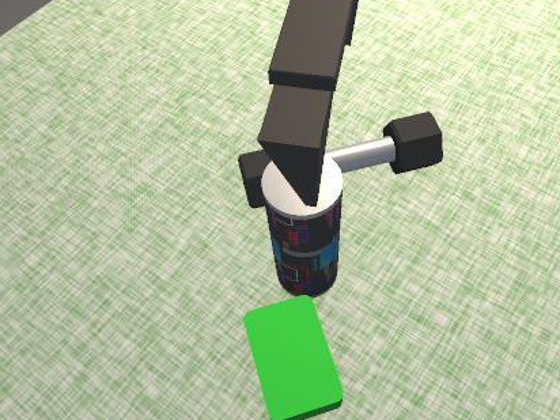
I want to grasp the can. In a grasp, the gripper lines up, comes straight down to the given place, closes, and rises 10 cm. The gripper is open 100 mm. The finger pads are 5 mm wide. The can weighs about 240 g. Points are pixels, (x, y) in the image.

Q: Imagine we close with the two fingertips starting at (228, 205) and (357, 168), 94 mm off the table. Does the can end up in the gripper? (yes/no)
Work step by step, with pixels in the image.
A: Way in: clear.
The fingers overlap it by 40 mm from their tips.
They meet a corner or a slope.
That's too steep for friction to hold.
Answer: no
